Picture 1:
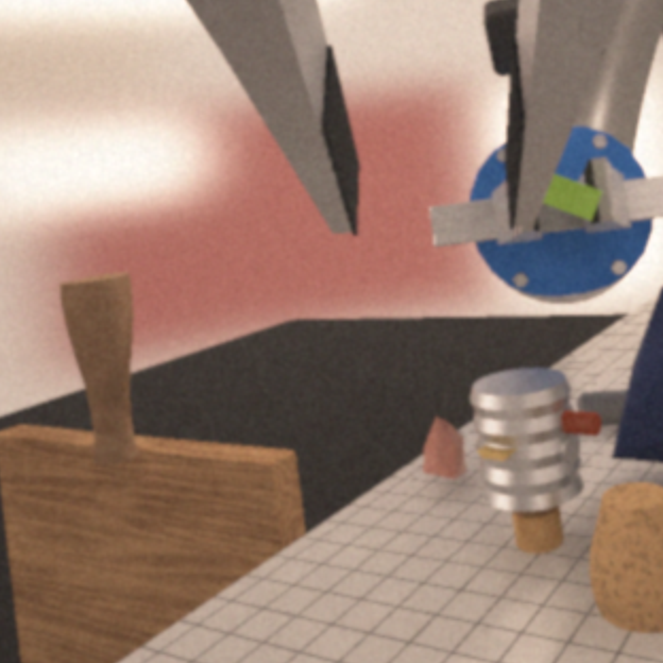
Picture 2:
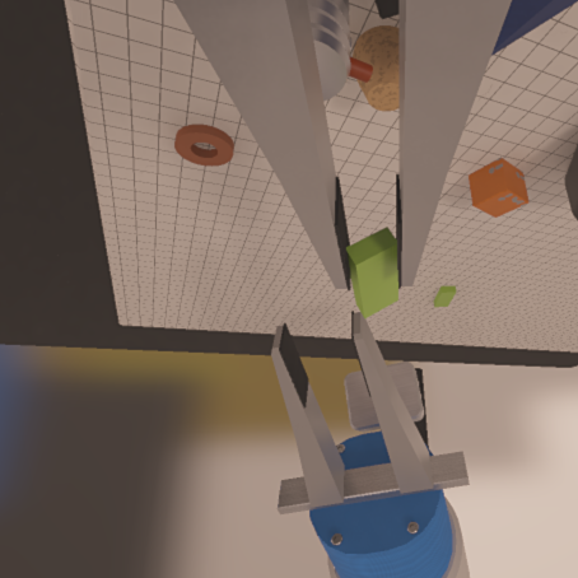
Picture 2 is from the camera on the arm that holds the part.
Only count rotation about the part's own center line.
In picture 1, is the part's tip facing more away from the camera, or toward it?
toward
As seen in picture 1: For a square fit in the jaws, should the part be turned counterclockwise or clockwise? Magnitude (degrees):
28.3° counterclockwise
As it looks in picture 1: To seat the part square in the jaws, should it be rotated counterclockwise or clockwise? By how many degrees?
28.3° counterclockwise
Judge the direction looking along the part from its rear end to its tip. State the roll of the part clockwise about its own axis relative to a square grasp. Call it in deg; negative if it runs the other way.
-28.3
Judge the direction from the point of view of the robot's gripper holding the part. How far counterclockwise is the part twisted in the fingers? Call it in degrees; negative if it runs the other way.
28.3
